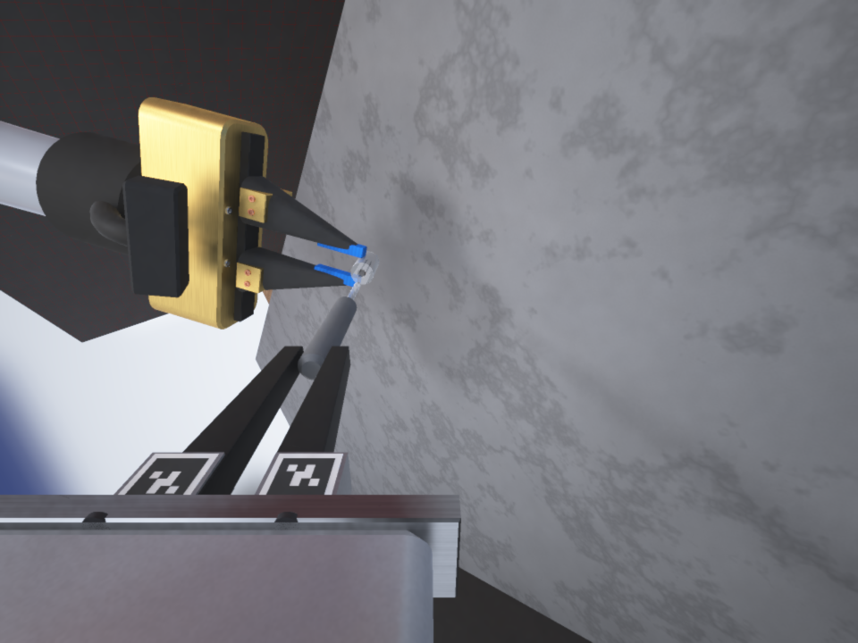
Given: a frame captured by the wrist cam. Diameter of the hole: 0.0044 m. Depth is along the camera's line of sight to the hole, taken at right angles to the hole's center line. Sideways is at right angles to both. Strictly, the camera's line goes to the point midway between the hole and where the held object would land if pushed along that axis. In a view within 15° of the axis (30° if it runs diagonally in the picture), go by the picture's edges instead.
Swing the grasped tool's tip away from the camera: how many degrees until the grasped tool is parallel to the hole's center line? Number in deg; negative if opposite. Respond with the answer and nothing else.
0
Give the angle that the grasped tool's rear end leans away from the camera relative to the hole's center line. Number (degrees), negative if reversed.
0
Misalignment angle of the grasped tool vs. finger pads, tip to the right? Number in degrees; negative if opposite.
0
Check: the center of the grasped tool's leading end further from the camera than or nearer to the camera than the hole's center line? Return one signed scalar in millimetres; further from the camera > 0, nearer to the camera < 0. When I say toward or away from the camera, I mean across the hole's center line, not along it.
+1.8
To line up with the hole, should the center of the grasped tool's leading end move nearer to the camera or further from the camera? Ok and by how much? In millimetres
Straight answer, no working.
Nearer, 1.8 mm
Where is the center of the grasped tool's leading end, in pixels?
(359, 282)
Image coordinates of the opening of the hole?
(362, 273)
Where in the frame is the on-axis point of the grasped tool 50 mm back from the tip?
(341, 314)
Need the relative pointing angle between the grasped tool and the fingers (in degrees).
0°
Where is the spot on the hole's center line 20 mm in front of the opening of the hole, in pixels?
(356, 283)
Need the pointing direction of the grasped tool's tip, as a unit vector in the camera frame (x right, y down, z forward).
[0.00, -0.41, 0.91]
